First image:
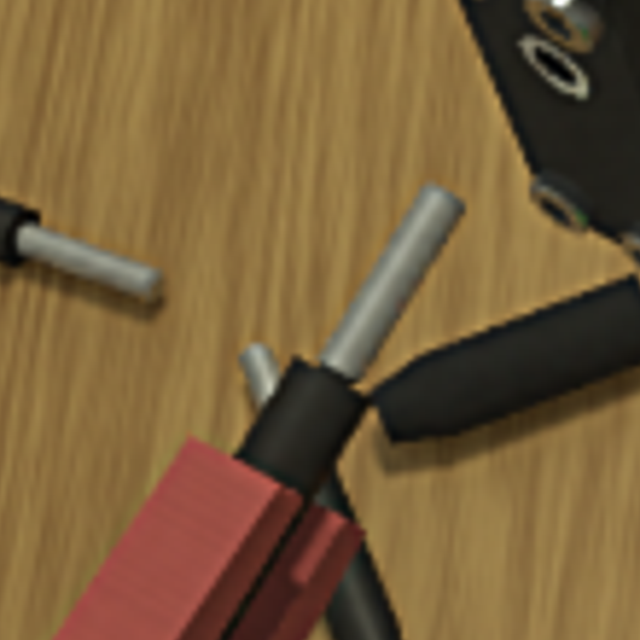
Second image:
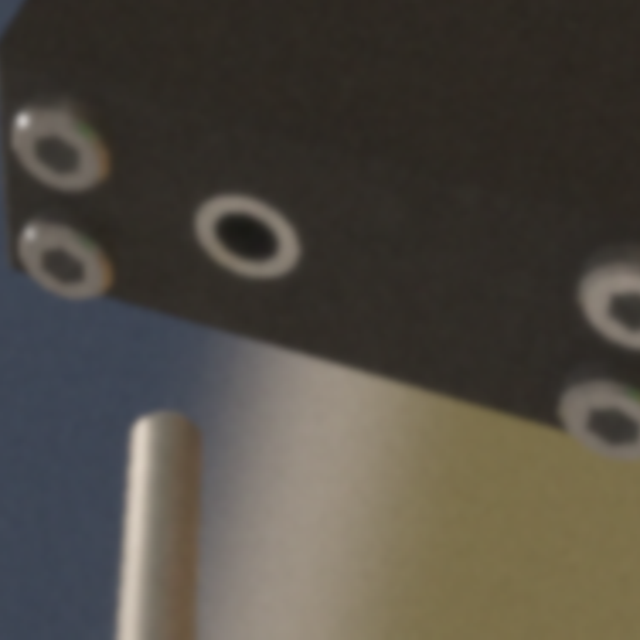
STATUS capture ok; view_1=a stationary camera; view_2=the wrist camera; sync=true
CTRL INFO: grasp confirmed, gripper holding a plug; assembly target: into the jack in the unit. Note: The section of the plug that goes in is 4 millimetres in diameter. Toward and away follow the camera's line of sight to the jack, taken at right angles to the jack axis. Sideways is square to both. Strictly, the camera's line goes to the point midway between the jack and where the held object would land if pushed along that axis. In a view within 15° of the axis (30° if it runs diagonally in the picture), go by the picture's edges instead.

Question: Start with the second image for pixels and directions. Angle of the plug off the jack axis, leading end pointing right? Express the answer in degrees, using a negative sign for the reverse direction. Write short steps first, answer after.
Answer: Leading end at (167, 428)
10 mm back along its center line: (159, 600)
If it were straight, that would be at (101, 591)
The difference has a component of 57.1 px right
At about 19.53 px/mm, that's 57.1 / 19.53 = 2.9 mm
Its rear end leans asin(2.9 / 10) = 17° that way, so its leading end points left
So: -17

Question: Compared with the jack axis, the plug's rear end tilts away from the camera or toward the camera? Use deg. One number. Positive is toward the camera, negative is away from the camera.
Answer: 5

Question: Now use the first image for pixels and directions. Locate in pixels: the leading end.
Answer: (448, 192)

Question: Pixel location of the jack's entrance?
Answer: (555, 66)

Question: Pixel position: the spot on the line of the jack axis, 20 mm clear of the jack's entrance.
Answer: (405, 236)

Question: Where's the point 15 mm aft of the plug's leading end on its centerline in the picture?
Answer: (354, 346)

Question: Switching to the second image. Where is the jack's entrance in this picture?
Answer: (246, 236)

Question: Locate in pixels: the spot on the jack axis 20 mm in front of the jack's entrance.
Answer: (134, 514)

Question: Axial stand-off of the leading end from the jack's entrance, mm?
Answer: 14.7 mm

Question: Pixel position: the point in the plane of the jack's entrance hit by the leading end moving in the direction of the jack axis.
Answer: (246, 233)

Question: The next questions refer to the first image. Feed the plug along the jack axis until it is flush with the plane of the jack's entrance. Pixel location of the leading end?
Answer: (558, 67)

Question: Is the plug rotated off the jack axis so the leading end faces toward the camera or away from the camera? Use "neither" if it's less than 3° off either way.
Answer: Toward

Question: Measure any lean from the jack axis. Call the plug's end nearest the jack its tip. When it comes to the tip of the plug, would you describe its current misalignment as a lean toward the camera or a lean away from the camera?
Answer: Toward
